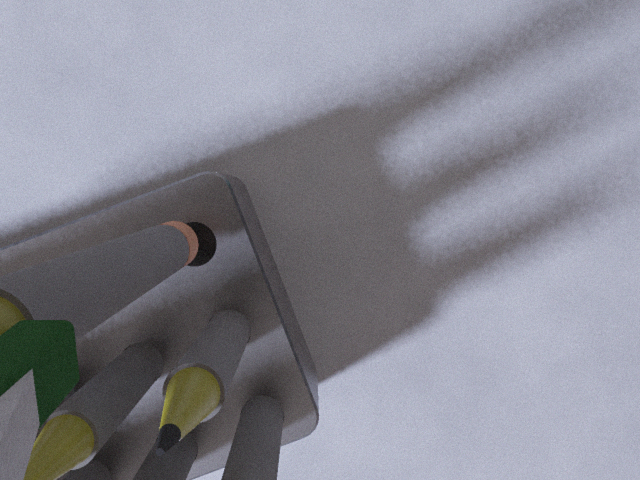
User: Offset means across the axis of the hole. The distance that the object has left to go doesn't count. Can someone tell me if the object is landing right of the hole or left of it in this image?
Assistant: It's landing left of it.

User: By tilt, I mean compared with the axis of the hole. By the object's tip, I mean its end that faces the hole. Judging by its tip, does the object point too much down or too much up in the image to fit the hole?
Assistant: up

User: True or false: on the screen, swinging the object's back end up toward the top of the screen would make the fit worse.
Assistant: False

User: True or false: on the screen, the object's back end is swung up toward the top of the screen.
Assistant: False

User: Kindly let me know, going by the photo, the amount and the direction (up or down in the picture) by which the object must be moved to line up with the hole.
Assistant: Down, 1.2 mm

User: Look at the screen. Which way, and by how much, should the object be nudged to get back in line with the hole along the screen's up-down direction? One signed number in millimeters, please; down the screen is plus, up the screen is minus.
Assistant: +1.2 mm

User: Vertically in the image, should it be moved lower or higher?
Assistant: Lower
